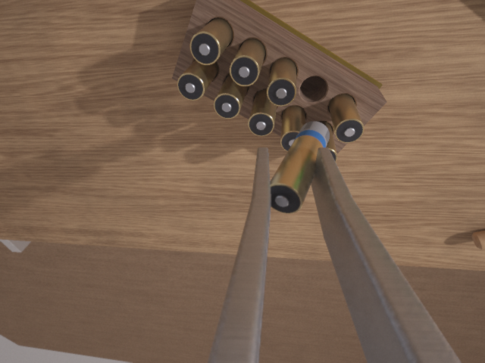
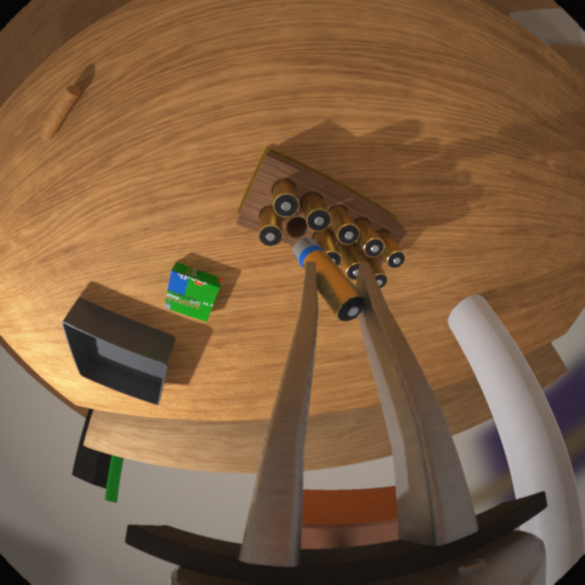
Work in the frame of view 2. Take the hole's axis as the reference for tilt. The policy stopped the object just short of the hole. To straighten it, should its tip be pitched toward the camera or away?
Its tip should be pitched away from the camera.
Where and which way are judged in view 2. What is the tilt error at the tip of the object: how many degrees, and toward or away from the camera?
3° toward the camera
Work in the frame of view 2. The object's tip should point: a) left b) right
b
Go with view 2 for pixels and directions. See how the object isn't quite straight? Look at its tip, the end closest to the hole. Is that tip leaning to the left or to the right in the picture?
Left
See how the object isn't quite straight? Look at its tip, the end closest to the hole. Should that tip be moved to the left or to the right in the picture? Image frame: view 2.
Right
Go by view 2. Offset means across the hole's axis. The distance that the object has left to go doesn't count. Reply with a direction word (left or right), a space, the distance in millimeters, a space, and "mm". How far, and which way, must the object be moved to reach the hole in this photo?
left 1.5 mm
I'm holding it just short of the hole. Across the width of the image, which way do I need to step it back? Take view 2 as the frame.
To the left.
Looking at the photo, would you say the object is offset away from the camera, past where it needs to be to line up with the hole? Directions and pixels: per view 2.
No
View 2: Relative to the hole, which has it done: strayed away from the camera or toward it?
toward
